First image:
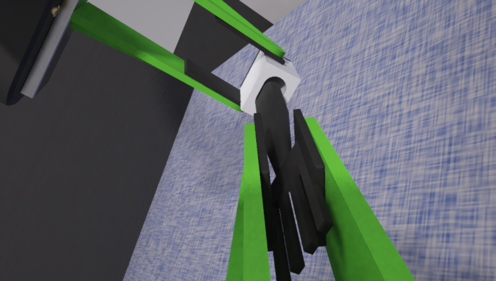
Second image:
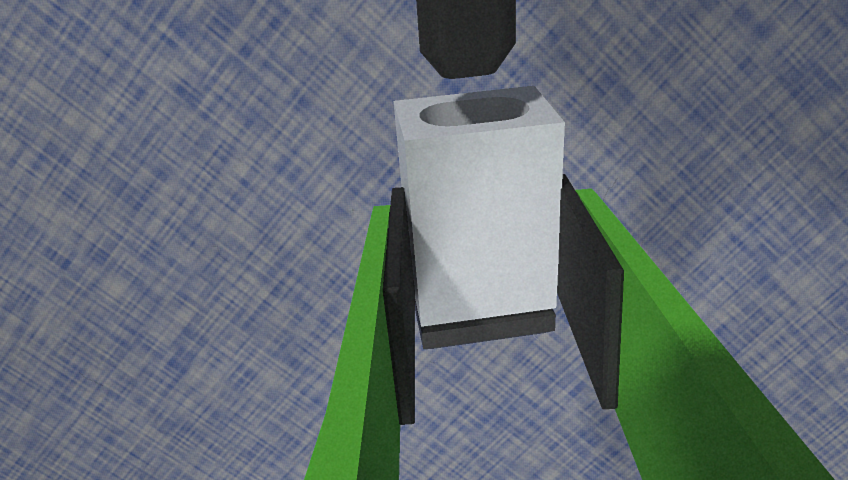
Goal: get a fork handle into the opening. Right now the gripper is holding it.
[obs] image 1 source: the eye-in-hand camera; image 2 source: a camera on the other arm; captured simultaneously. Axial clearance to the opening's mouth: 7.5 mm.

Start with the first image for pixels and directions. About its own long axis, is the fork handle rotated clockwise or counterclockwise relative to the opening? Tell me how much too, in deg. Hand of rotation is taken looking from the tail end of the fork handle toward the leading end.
1° counterclockwise

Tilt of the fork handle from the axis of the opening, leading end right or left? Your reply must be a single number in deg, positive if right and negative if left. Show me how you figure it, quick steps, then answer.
Leading end at (267, 94)
50 mm back along its center line: (277, 139)
If it were straight, that would be at (277, 139)
The difference has a component of 0.0 px right
At about 3.1 px/mm, that's 0.0 / 3.1 = 0.0 mm
Its tail end leans asin(0.0 / 50) = 0° that way
So: 0

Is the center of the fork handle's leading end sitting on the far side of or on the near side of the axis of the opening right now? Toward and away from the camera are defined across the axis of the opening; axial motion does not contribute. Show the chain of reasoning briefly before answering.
The first image: leading end at (267, 94), opening at (270, 95)
The second image: leading end at (468, 72), opening at (474, 111)
Let g be the gap along the axis, d the offset away from the first image's camera, and s the offset to the right in the first image
s ≈ -1.4 mm
In the first image it looks -0.6 mm out along the axis: 0.3 g + 0.95 d + 0.01 s = -0.6
In the second image it looks 5.8 mm out along the axis: 0.93 g + 0.28 d + 0.22 s = 5.8
Solving: g = 7.5 mm, d = -3.0 mm
So: Near side

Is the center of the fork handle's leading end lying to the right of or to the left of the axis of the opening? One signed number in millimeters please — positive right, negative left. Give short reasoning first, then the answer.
Leading end at (267, 94), opening at (270, 95)
Gap along the axis ≈ 7.5 mm
Pushed straight in, it lands at (266, 89)
Its miss has a component of 3.1 px left
Scale that way ≈ 2.2 px/mm
Offset = 3.1 / 2.2 = 1.4 mm
So: -1.4

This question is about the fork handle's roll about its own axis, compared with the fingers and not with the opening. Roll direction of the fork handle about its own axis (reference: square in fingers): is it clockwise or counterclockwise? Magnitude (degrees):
31° clockwise

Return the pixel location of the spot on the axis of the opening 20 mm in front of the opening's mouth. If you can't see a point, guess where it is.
(274, 109)

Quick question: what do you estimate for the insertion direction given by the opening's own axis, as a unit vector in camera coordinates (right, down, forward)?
[-0.03, -0.42, 0.91]

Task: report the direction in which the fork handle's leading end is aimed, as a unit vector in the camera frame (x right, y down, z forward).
[-0.03, -0.42, 0.91]

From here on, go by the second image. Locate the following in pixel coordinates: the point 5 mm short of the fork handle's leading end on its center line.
(467, 39)

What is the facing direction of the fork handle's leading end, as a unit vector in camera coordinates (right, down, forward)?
[0.06, 0.84, 0.54]

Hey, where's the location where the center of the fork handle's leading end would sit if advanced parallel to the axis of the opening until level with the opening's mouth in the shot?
(470, 118)
